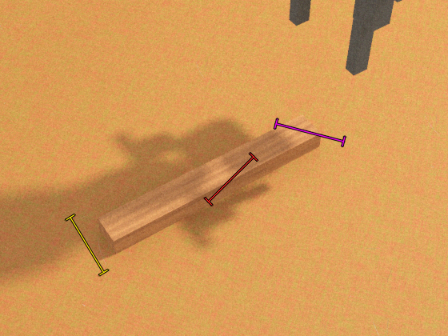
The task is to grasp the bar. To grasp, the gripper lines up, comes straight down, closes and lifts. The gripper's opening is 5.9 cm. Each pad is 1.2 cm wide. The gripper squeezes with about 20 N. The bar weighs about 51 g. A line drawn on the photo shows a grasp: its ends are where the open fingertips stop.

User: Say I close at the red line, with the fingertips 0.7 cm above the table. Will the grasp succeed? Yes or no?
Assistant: No
